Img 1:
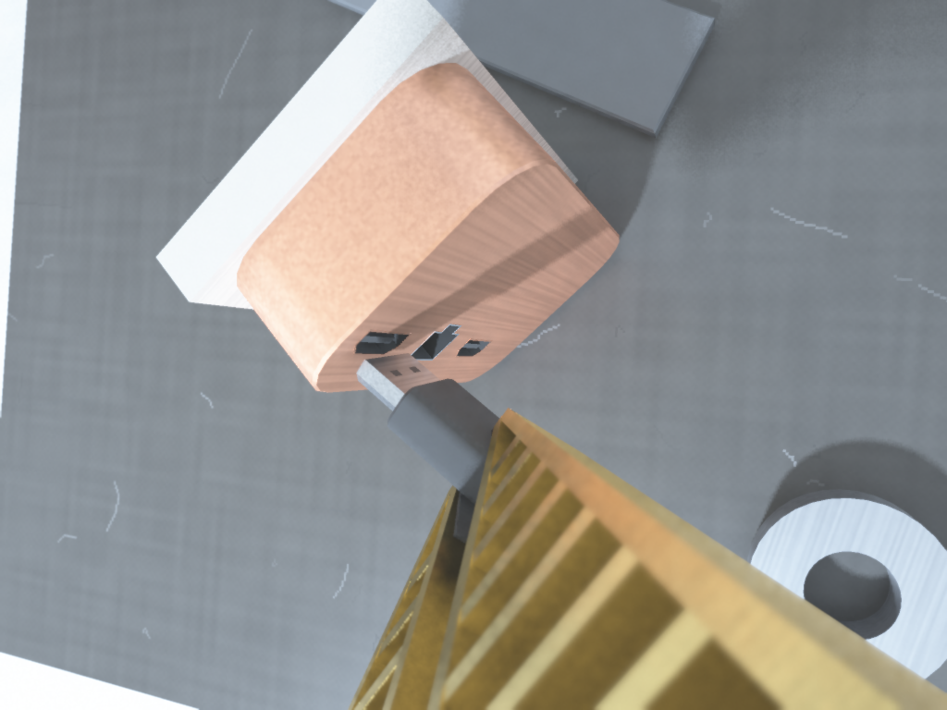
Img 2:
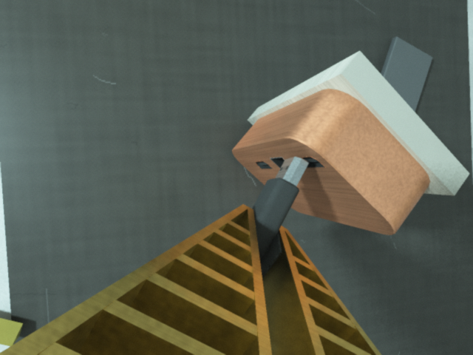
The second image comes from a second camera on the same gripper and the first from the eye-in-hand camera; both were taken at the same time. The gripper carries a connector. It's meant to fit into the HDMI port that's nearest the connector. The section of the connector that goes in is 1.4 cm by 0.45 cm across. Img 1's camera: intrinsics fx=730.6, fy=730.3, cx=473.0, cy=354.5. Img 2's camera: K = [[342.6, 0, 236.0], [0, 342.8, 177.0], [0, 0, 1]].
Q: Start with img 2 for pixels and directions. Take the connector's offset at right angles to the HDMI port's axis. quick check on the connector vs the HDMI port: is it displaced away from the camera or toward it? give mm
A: away from the camera, 0.9 mm
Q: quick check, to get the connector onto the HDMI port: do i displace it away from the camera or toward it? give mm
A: toward the camera, 0.9 mm
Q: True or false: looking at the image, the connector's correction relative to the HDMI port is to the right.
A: True
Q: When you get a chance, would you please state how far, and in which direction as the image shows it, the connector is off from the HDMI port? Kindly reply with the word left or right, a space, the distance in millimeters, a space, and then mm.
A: left 3.7 mm
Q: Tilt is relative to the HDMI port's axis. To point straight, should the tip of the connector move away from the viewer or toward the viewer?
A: away
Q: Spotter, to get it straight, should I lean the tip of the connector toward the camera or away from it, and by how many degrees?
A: Away from the camera, 3.1°
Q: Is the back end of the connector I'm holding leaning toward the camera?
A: No.
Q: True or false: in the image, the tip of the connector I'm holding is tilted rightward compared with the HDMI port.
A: False
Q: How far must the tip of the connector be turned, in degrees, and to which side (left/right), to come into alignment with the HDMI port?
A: 10.2 degrees, right
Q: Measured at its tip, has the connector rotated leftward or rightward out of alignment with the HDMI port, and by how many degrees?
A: Leftward, 10.2°
